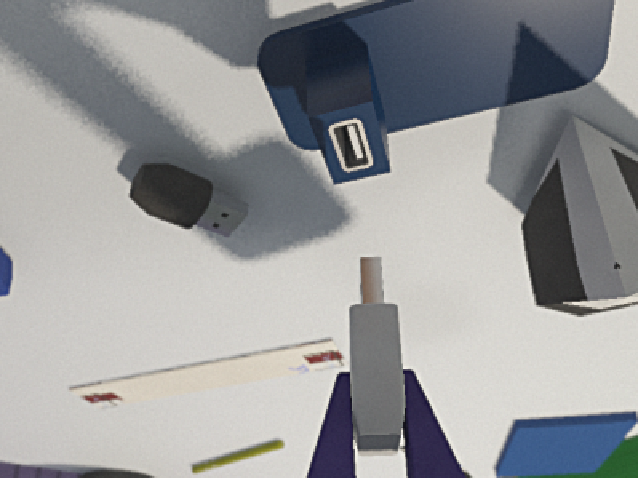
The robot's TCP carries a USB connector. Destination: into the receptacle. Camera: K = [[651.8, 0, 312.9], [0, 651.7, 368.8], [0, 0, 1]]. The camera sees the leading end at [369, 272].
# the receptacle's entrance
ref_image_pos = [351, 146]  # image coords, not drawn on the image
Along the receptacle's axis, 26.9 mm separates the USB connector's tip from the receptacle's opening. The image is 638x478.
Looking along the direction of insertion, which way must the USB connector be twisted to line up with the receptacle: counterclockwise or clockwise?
counterclockwise
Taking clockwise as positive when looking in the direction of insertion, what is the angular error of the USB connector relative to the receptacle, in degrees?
14°
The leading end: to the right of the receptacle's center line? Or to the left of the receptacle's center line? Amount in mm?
1.8 mm right
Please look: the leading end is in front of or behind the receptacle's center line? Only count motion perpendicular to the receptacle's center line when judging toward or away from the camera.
Behind
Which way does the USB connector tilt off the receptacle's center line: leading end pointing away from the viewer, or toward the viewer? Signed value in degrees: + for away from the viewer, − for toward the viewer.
-1
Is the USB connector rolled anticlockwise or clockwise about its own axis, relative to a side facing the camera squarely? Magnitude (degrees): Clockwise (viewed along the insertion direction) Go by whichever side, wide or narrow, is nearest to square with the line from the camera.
4° clockwise
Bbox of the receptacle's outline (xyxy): [332, 122, 369, 169]
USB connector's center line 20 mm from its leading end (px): [374, 356]
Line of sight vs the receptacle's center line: 45°
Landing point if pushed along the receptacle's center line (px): [361, 176]
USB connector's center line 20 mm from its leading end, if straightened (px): [375, 355]
